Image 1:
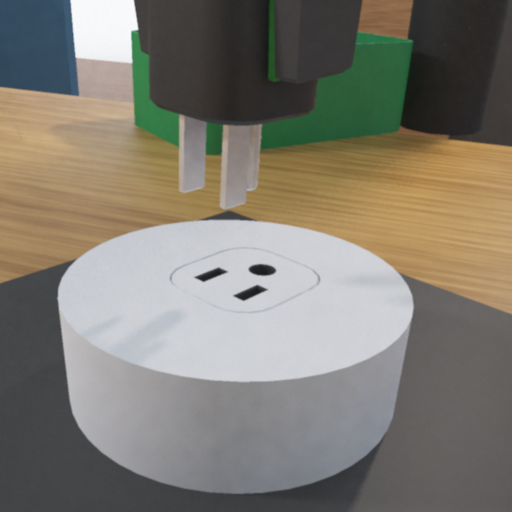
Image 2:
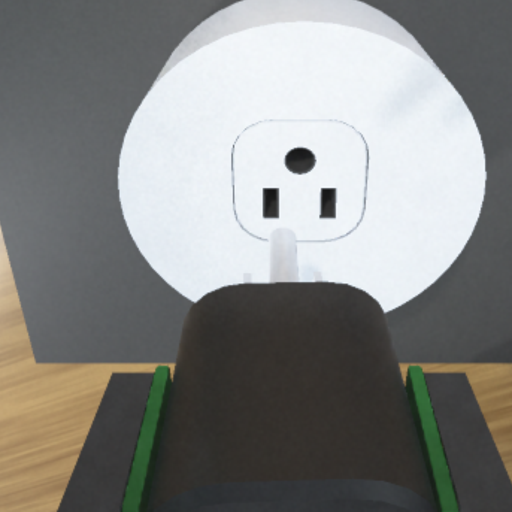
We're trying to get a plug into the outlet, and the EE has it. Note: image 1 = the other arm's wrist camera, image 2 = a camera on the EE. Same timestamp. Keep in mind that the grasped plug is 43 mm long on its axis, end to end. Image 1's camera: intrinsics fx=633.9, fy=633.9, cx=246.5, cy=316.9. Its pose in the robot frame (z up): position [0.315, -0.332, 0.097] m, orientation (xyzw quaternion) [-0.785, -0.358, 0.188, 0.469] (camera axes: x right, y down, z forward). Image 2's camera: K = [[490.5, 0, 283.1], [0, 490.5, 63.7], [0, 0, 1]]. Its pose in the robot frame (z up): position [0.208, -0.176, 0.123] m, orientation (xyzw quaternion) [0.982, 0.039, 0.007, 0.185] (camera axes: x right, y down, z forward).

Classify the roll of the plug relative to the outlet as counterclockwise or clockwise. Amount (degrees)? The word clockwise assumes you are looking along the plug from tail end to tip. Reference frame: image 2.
0.0 degrees

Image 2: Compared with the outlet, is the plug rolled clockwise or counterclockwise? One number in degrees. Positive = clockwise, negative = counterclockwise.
0.0

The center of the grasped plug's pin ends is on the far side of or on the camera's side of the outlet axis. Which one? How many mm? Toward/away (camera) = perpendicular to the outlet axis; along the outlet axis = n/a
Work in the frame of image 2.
3 mm to the far side

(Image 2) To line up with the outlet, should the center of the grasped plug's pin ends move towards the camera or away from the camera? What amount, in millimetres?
3 mm towards

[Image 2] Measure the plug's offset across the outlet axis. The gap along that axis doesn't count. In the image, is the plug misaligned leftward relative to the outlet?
Yes

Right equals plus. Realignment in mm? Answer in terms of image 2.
4 mm

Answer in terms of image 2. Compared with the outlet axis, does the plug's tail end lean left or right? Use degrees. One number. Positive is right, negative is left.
1.4
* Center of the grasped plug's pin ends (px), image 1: [228, 192]
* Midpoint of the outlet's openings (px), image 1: [245, 276]
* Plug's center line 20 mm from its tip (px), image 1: [233, 99]
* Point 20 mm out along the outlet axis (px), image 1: [249, 194]
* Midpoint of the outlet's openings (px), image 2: [299, 184]
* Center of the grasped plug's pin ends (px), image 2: [282, 262]
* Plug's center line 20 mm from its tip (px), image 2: [285, 365]
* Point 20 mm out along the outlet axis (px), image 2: [303, 249]
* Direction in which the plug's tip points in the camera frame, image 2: [-0.02, -0.36, 0.93]
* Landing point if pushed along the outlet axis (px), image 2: [282, 194]
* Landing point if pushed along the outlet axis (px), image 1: [226, 275]

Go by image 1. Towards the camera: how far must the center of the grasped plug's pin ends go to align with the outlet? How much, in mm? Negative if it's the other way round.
1
